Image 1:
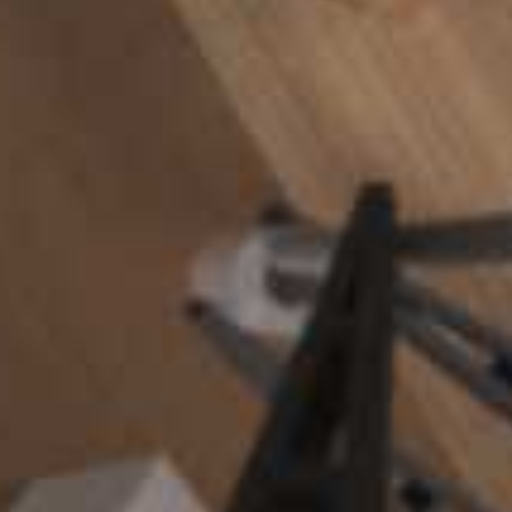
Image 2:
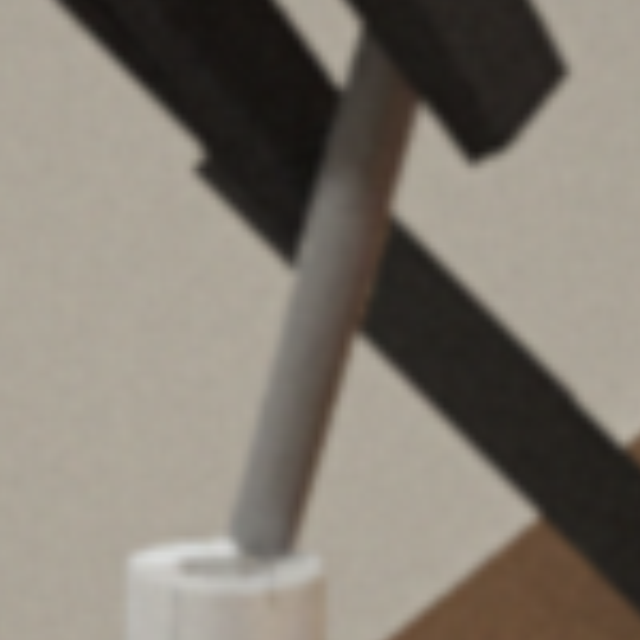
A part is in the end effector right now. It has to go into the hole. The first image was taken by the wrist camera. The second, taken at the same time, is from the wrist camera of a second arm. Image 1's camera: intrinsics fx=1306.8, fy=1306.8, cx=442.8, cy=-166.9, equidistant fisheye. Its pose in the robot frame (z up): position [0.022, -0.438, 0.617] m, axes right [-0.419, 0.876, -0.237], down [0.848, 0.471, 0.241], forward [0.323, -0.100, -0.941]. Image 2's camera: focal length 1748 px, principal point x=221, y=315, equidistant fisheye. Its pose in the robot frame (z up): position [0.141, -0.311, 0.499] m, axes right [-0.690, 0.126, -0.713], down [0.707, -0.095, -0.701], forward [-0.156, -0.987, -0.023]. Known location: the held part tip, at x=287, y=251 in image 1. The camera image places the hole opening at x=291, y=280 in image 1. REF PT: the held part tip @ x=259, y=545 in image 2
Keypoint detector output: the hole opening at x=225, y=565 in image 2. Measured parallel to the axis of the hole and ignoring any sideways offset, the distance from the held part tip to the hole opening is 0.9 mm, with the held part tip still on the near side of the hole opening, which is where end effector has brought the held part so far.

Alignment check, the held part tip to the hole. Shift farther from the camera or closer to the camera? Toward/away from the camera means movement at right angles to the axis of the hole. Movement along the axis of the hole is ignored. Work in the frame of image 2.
closer
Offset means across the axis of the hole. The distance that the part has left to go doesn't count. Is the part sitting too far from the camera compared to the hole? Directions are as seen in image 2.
Yes
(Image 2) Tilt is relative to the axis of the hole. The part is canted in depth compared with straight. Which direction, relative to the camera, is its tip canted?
Away from the camera
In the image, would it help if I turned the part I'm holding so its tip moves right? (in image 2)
Yes
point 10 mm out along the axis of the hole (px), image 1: x=306, y=281
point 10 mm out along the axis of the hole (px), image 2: x=226, y=438
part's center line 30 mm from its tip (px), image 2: x=357, y=189
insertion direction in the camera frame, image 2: [-0.01, 0.99, 0.11]
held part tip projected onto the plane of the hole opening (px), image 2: x=259, y=556
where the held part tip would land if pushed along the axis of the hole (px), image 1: x=286, y=252
